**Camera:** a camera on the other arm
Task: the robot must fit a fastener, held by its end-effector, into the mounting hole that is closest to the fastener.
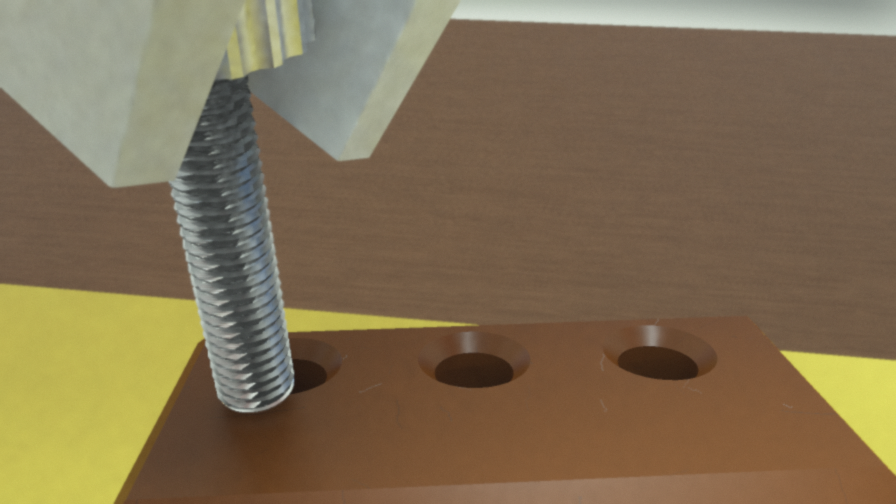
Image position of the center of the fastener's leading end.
(256, 388)
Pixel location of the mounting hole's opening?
(285, 365)
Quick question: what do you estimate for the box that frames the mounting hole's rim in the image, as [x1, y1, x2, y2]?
[243, 345, 325, 386]
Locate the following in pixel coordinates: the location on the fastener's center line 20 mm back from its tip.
(225, 223)
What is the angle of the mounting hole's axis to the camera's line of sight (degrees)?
61°
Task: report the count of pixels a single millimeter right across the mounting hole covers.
9.1
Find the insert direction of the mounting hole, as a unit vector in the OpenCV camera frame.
[0.01, 0.93, 0.37]
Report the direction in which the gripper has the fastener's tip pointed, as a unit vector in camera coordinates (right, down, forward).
[0.00, 0.83, 0.55]
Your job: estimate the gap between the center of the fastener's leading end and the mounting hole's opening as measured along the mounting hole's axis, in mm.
1 mm
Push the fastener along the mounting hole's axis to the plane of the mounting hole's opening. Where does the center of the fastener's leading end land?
(258, 397)
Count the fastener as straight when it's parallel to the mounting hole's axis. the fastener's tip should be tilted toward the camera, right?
yes
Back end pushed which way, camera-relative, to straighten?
Away from the camera.
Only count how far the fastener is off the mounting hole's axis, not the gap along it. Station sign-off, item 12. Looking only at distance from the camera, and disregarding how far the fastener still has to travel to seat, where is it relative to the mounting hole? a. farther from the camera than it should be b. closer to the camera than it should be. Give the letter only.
b
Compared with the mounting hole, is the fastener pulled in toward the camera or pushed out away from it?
Pulled in
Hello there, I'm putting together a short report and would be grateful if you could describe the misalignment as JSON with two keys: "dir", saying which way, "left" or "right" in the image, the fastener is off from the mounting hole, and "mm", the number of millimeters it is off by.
{"dir": "left", "mm": 3}
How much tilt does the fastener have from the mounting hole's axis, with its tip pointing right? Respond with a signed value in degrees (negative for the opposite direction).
2
